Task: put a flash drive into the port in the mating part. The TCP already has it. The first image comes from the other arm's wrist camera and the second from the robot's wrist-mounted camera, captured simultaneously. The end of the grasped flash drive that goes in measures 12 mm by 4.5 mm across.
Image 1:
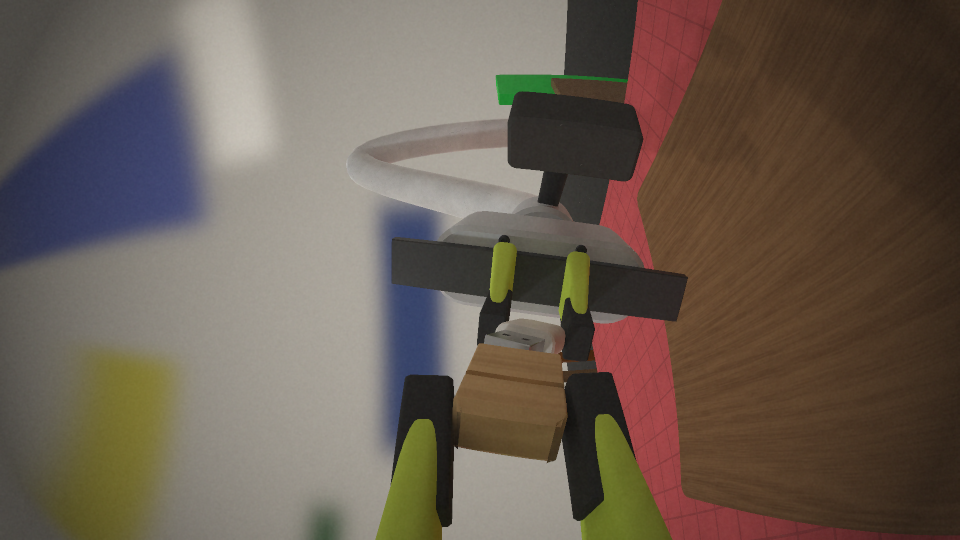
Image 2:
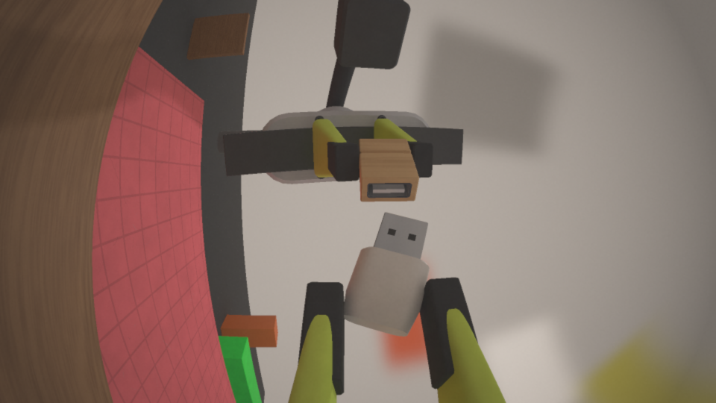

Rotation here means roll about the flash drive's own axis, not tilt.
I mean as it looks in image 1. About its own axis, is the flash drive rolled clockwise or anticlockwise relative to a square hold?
Clockwise
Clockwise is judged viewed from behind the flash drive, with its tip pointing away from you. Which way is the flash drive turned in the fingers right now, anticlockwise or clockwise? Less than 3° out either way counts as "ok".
ok
